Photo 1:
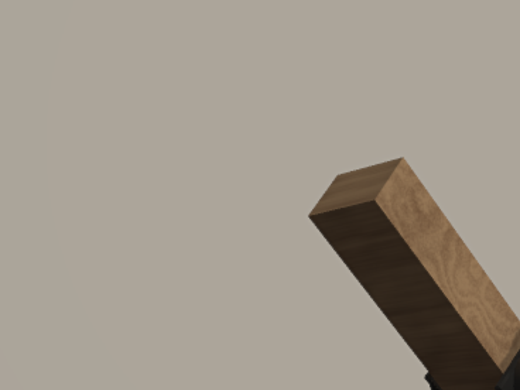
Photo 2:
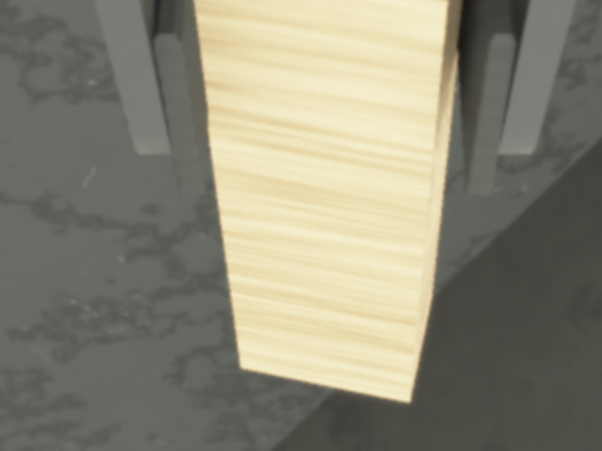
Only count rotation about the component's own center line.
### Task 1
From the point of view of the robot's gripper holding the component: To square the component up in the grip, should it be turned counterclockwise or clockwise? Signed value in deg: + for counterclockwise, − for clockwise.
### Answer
+13
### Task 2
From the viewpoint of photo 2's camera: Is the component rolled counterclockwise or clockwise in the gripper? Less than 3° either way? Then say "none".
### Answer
Clockwise
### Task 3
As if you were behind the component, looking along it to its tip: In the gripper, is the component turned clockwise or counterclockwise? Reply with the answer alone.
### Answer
Clockwise
